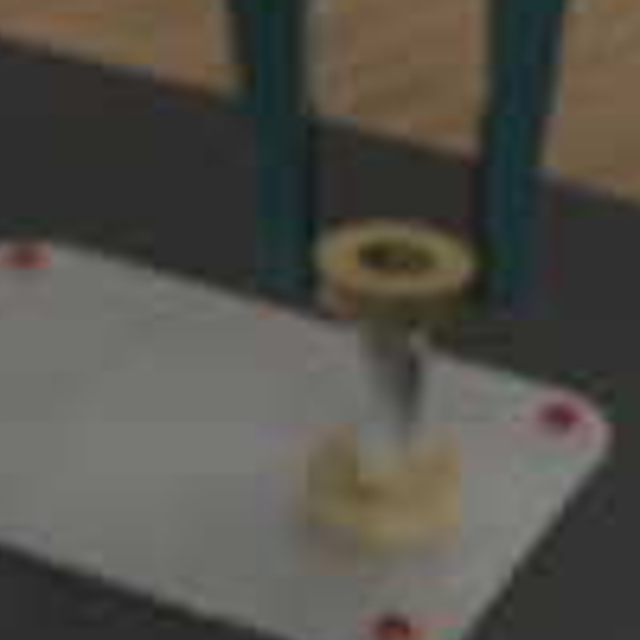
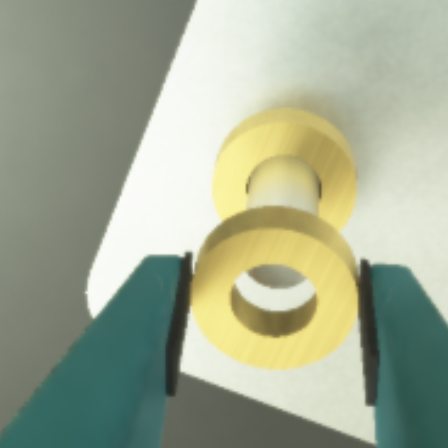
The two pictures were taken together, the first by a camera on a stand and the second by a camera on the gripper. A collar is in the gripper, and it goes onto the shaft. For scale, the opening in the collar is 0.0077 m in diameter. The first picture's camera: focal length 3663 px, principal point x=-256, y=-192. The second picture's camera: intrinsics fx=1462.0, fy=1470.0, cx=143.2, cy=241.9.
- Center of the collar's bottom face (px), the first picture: x=392, y=299
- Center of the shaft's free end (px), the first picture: x=390, y=329
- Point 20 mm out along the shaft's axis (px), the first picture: x=397, y=145
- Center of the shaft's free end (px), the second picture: x=278, y=259
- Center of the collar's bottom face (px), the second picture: x=276, y=275
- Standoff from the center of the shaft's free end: 3.4 mm
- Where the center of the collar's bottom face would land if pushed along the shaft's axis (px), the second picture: x=277, y=258
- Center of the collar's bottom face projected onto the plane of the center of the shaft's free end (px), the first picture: x=391, y=329
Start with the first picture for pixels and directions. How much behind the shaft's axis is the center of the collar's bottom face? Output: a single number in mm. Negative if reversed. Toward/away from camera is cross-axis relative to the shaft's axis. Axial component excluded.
-0.1
